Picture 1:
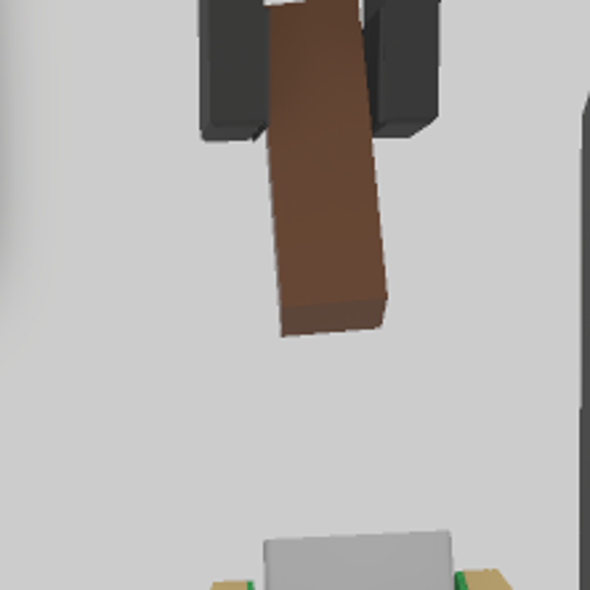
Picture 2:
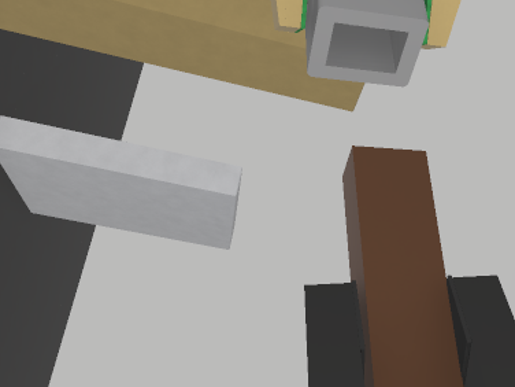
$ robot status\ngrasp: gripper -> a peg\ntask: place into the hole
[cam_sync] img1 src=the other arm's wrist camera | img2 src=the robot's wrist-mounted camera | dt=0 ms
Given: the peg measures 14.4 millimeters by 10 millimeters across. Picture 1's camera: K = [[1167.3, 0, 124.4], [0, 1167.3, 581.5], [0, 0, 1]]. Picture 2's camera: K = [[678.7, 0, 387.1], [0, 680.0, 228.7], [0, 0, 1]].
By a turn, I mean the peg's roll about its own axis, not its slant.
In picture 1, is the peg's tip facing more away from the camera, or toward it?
Toward
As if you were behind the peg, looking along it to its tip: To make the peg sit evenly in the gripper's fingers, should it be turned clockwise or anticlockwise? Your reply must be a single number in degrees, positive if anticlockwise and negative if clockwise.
+9
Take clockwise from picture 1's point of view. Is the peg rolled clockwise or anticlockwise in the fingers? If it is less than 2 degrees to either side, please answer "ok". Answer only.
Anticlockwise
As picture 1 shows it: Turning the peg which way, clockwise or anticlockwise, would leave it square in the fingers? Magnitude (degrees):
Clockwise, 9 degrees
